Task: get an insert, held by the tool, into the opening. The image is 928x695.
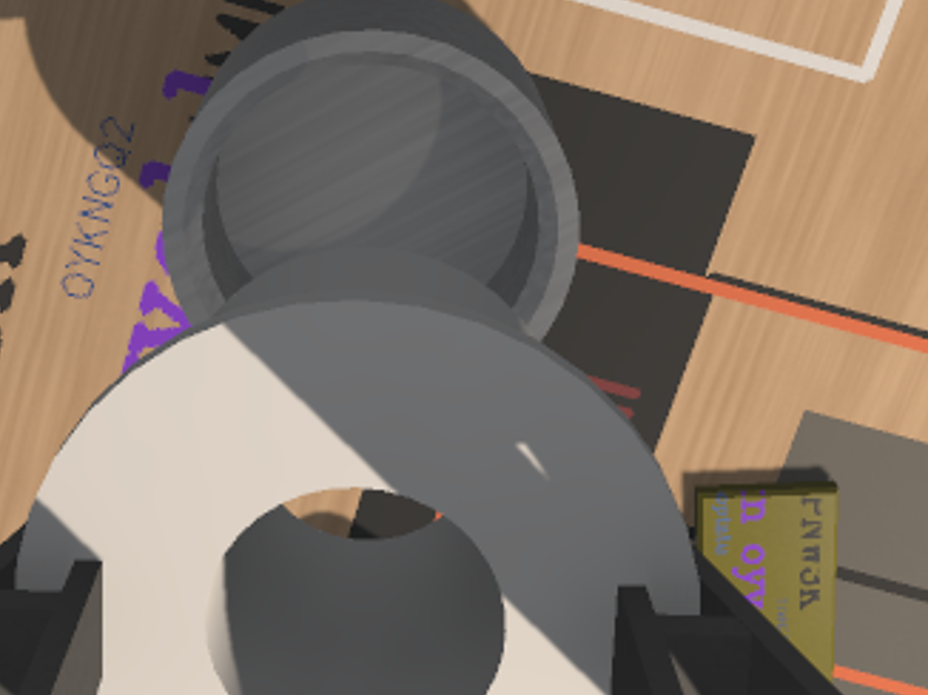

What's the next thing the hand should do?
Tilt the insert's tail end 3 degrees to the far side, pivoting on its leading end. Move the insert 9 mm to the near side. Then guide it straight in.
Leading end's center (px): [366, 434]
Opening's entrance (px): [370, 233]
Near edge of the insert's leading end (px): [372, 247]
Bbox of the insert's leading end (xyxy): [173, 248, 562, 610]
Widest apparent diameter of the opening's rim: 340 px
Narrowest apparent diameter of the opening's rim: 317 px
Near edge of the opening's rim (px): [375, 68]
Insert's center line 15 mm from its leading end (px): [361, 520]
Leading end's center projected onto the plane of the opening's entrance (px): [370, 303]
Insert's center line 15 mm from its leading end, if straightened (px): [363, 528]
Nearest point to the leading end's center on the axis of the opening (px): [366, 349]
